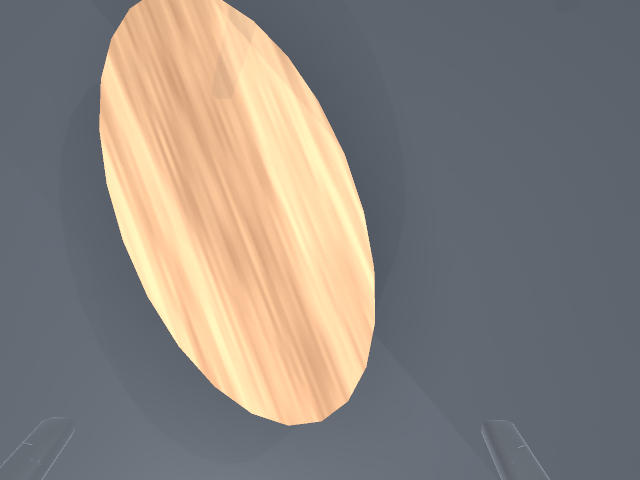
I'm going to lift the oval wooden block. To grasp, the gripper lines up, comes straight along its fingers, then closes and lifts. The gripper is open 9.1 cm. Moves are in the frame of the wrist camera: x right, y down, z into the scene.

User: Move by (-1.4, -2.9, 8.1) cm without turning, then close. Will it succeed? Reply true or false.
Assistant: true

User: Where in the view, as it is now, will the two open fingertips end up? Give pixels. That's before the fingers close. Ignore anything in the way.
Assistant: (143, 272) and (377, 273)
